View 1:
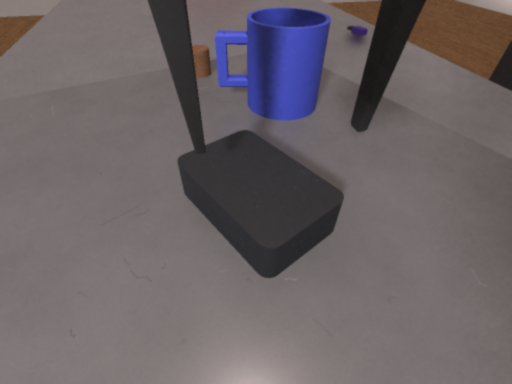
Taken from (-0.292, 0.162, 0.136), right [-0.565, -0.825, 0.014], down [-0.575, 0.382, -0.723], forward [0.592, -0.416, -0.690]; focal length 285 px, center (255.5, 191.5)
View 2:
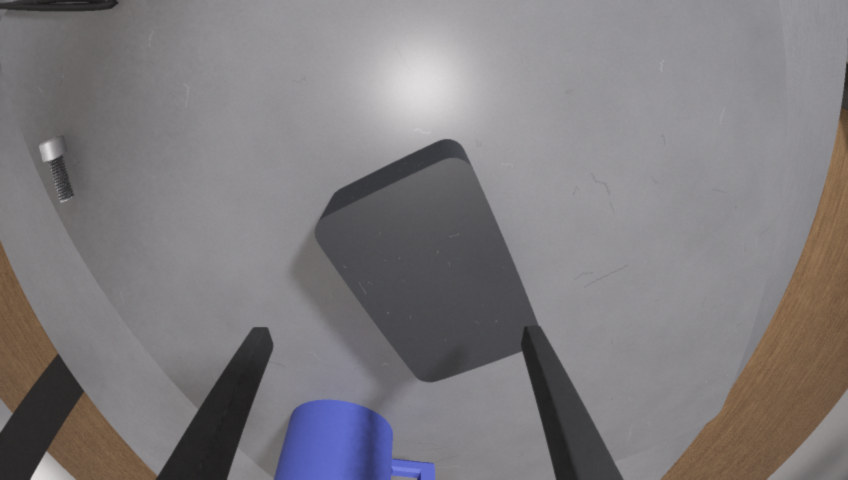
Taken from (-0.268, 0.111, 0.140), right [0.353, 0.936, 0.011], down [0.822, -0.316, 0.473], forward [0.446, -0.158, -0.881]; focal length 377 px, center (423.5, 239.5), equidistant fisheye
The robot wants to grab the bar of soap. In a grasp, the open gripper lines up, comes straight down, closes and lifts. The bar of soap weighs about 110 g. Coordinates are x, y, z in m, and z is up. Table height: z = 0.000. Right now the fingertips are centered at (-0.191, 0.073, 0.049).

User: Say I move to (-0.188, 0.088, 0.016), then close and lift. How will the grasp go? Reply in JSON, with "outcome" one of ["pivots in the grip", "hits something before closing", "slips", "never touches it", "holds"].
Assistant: {"outcome": "holds"}

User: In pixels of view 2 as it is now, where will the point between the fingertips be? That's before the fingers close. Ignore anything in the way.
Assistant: (436, 276)

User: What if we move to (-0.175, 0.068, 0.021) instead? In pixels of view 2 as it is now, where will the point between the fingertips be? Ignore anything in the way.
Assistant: (402, 320)

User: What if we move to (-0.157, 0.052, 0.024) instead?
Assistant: (384, 364)

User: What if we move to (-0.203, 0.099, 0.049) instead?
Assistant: (459, 288)

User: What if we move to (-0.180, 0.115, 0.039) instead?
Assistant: (517, 307)

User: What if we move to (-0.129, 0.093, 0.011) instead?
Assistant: (484, 359)

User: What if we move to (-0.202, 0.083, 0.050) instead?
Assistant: (410, 306)
